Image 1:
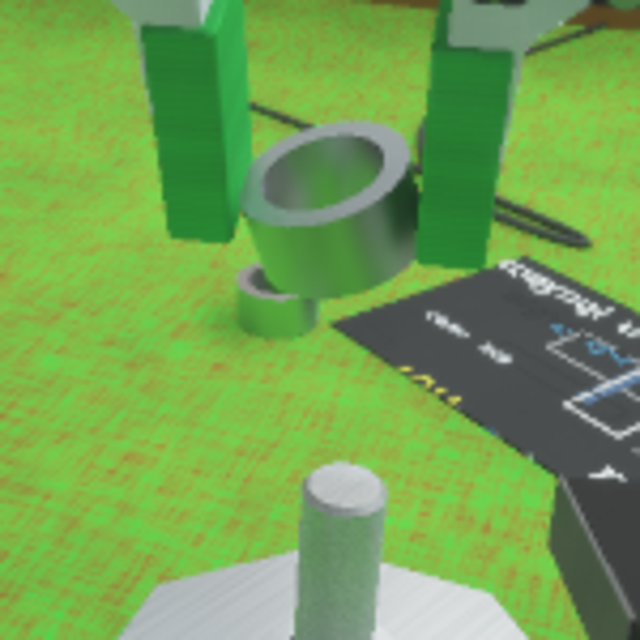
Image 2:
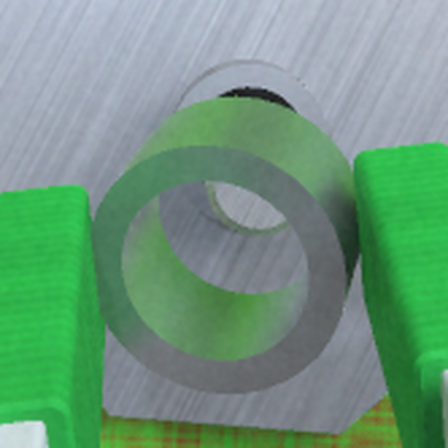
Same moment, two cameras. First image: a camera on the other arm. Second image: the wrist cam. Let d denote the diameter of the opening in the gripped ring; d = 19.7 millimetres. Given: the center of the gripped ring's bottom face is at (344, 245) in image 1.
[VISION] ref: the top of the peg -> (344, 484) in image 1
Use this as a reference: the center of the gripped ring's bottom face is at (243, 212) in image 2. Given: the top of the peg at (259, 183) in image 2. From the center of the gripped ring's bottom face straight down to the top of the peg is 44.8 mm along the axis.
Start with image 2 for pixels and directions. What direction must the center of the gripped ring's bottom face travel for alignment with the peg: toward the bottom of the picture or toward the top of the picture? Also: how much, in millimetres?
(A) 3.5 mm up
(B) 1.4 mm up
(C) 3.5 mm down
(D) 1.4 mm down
C
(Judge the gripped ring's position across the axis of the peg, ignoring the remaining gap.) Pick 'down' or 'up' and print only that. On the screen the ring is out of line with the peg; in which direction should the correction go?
down
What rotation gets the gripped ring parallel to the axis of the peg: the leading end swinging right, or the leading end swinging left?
left
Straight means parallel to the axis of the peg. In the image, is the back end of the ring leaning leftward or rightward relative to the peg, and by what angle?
Leftward, 14°
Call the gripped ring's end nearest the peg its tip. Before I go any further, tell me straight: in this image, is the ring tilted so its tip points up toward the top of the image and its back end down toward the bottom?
Yes
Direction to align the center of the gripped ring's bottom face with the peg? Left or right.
right
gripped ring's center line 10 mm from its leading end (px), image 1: (329, 195)
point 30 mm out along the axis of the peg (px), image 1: (355, 338)
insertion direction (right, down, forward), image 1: [-0.01, 0.86, 0.51]
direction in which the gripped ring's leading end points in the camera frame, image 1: [0.30, 0.73, 0.62]
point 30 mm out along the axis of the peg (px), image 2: (269, 220)
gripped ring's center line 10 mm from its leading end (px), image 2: (224, 251)
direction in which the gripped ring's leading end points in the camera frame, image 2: [0.19, -0.19, 0.96]
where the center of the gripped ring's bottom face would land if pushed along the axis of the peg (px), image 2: (234, 158)
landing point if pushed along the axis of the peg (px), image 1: (330, 469)
